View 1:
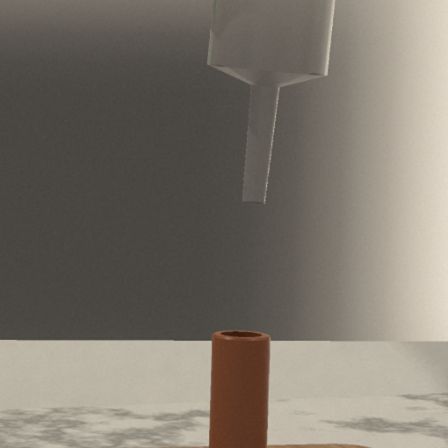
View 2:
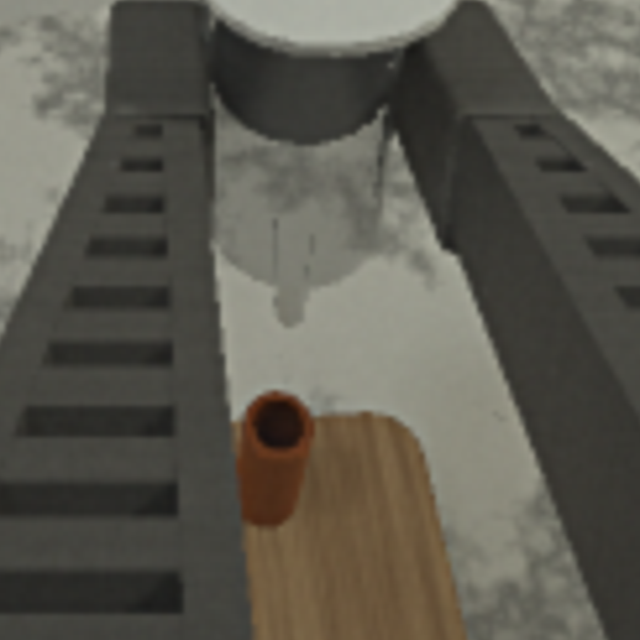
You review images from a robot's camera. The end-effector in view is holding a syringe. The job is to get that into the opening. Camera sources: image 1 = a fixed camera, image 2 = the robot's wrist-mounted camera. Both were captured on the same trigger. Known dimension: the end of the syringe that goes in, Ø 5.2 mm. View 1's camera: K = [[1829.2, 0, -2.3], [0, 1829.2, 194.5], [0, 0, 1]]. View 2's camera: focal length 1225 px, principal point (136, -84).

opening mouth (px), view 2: (278, 424)
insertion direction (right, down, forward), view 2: [0.00, 0.72, 0.70]
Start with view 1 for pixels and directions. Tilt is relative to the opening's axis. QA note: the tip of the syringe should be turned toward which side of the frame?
Right
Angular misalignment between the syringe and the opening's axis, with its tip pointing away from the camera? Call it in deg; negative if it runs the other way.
2
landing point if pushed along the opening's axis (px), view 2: (275, 392)
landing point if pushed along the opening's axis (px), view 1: (249, 338)
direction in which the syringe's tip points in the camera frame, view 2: [0.06, 0.74, 0.66]
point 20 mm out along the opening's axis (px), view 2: (290, 365)
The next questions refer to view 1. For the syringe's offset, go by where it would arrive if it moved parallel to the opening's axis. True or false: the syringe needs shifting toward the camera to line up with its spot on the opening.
False
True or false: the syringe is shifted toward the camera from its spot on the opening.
True
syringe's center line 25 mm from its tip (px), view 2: (294, 212)
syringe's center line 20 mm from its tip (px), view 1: (264, 94)
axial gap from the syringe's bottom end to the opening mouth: 0.0254 m
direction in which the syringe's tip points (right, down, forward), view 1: [-0.09, 0.99, 0.10]
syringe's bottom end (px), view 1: (253, 202)
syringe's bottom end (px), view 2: (289, 314)
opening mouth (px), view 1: (241, 334)
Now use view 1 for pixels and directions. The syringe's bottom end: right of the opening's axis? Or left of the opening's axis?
right
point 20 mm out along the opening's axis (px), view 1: (244, 228)
